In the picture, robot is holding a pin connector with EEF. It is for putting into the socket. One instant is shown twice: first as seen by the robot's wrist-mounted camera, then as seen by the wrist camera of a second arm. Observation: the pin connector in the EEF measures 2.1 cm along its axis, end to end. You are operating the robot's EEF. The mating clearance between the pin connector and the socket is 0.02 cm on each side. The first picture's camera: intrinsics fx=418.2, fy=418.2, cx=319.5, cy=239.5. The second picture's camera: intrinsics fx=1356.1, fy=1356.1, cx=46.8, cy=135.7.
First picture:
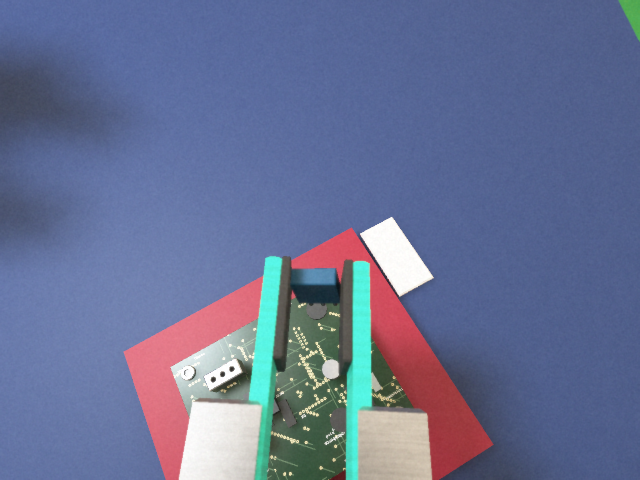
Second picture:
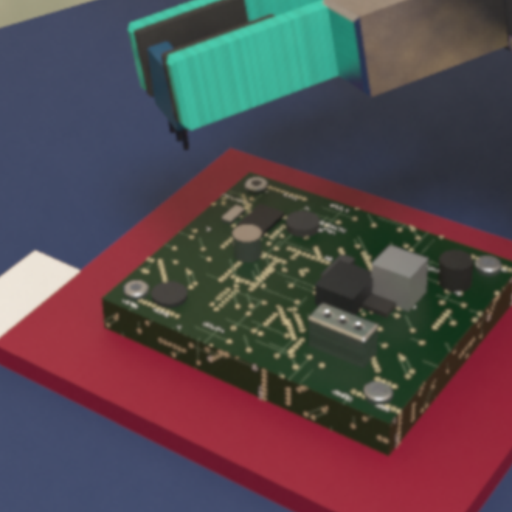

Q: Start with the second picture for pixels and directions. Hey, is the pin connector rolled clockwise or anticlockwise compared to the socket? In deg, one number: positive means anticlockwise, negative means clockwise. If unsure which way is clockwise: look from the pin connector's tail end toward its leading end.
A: -31
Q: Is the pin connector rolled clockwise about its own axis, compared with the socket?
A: yes
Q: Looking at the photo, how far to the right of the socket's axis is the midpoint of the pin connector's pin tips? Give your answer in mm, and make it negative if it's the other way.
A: -32.2
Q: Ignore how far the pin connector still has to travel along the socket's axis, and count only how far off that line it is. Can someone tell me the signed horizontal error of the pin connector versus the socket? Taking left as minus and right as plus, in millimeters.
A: -32.2 mm
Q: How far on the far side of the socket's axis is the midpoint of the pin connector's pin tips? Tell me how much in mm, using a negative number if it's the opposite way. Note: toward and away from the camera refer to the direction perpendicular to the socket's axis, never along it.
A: 25.0
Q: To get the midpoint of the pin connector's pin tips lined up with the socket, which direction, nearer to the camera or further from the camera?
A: nearer
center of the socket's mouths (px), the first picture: [222, 374]
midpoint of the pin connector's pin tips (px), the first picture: [323, 303]
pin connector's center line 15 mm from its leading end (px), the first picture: [315, 284]
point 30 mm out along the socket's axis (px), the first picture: [189, 363]
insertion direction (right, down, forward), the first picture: [0.10, 0.39, 0.91]
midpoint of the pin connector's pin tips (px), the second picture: [179, 139]
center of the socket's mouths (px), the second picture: [342, 320]
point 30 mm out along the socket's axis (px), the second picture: [345, 196]
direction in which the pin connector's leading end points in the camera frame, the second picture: [0.16, 0.81, 0.57]
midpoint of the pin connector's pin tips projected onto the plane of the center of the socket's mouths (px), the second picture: [185, 247]
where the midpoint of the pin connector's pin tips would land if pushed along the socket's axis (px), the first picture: [330, 323]
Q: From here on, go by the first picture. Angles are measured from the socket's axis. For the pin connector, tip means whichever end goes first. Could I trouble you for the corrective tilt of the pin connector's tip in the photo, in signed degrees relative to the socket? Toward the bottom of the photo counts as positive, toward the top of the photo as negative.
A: -5°
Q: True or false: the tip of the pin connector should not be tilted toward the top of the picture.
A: False
